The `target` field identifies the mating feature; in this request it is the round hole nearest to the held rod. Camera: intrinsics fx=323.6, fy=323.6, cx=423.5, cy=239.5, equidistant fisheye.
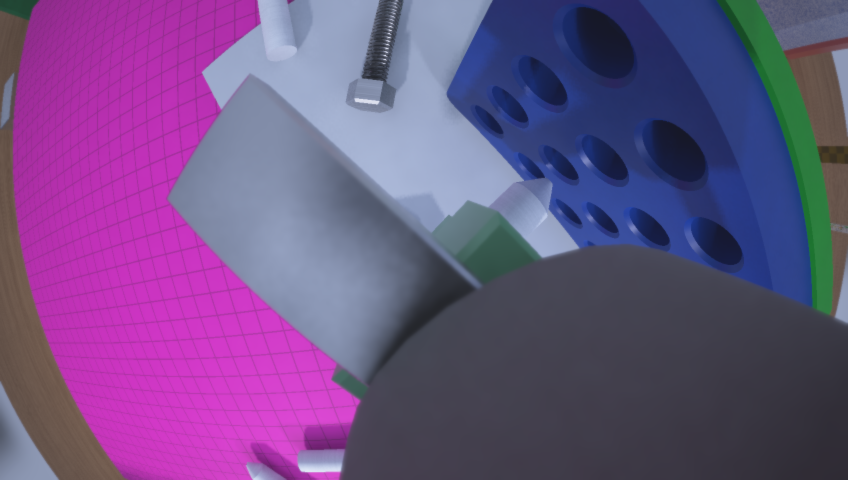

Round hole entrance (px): (558, 165)
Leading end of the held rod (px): (548, 181)
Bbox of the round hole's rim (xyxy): [541, 147, 576, 182]
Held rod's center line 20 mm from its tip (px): (516, 213)
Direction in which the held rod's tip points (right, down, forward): [0.73, -0.68, -0.03]
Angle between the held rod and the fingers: 86°
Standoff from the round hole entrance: 11 mm
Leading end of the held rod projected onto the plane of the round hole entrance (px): (564, 165)
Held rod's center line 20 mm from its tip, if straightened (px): (517, 214)

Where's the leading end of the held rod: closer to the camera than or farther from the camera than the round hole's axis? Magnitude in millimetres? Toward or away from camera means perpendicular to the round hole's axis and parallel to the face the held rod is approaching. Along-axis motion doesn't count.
Closer, 5 mm

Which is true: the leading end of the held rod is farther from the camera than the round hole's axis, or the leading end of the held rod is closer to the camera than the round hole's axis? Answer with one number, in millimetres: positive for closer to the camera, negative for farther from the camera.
5

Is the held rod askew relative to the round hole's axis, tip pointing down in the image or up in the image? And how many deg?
Down, 1°

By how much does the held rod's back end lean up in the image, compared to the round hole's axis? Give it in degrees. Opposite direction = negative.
1
